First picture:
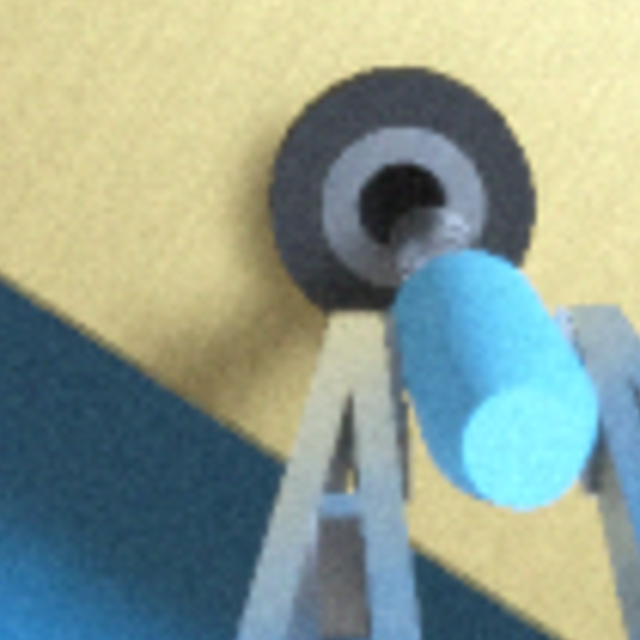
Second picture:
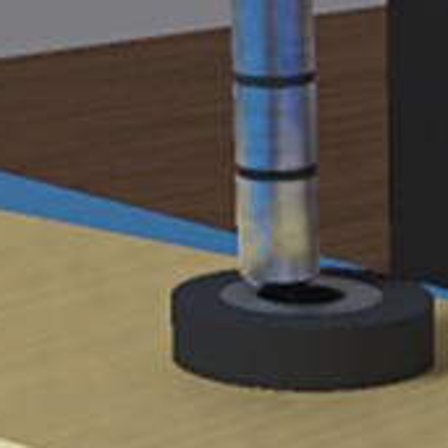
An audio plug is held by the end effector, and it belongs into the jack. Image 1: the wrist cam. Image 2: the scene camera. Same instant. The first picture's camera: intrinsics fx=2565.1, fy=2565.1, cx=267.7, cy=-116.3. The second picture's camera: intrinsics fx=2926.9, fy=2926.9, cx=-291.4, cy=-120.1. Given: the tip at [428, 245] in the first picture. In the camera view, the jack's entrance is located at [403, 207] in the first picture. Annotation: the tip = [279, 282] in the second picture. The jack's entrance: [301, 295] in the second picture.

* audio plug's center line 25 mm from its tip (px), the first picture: [459, 311]
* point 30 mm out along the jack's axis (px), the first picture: [431, 297]
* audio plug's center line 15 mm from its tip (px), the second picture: [274, 99]
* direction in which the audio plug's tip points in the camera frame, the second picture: [0.05, 0.99, 0.13]
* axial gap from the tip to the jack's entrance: 0.2 mm
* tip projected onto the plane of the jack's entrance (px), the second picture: [279, 285]
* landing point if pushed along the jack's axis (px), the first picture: [428, 244]

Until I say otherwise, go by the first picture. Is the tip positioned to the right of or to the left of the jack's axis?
right

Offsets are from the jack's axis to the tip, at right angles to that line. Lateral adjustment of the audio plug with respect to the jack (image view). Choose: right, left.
Left

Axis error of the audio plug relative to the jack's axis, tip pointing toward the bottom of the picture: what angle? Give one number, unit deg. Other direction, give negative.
2

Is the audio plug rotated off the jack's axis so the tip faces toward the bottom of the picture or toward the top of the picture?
down

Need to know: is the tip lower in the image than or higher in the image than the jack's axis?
lower

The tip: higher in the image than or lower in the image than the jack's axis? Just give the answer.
lower

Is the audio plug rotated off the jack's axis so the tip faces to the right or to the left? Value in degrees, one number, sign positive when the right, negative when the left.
-1

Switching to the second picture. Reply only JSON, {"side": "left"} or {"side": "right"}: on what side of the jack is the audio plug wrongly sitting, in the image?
{"side": "left"}

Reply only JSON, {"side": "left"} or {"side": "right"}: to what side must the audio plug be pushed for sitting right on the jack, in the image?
{"side": "right"}
